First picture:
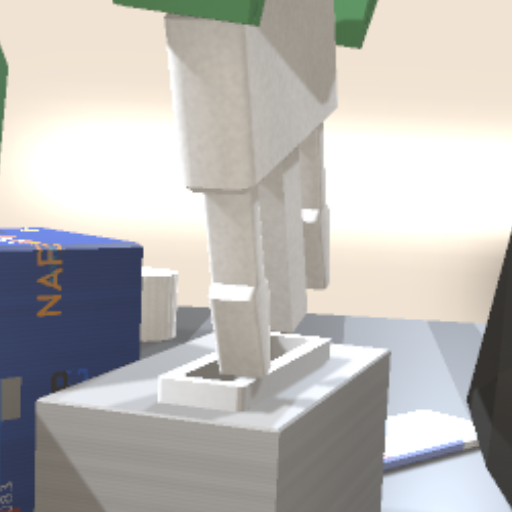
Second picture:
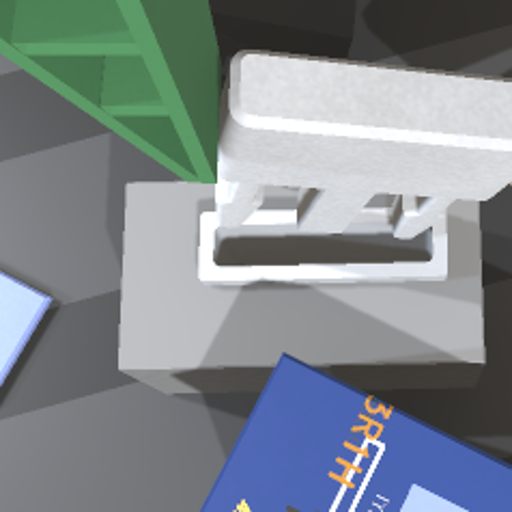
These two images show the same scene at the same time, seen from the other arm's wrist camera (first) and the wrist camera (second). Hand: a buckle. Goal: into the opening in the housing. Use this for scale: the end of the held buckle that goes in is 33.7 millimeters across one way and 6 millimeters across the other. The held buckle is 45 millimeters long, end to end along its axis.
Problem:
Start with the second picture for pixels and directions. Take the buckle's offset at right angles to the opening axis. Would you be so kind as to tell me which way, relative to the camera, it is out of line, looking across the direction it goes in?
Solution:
Away from the camera
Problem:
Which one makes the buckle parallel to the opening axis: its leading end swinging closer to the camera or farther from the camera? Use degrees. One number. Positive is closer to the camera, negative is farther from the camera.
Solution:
+6
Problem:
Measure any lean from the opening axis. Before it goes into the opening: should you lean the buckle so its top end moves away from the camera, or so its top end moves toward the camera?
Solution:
away
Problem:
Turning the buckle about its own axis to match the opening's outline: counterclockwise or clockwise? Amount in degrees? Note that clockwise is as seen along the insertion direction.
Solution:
0 degrees
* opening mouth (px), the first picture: x=254, y=355
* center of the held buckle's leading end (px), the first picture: x=279, y=323
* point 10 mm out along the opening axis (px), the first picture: x=257, y=283
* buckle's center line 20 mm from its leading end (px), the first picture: x=270, y=182
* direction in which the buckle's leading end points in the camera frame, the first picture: [0.05, 0.91, 0.42]
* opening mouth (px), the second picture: x=322, y=243
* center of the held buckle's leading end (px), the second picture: x=318, y=214
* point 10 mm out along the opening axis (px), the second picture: x=316, y=225
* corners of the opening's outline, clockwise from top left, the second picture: x=214, y=225, x=432, y=220, x=433, y=262, x=213, y=267
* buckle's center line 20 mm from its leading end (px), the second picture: x=349, y=172
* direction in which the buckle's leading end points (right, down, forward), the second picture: [-0.28, 0.21, 0.94]
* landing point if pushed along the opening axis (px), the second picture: x=321, y=223
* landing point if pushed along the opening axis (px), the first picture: x=277, y=357
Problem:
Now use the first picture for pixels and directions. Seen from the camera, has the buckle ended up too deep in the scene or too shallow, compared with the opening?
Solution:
Too shallow
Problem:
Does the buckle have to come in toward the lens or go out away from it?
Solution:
out
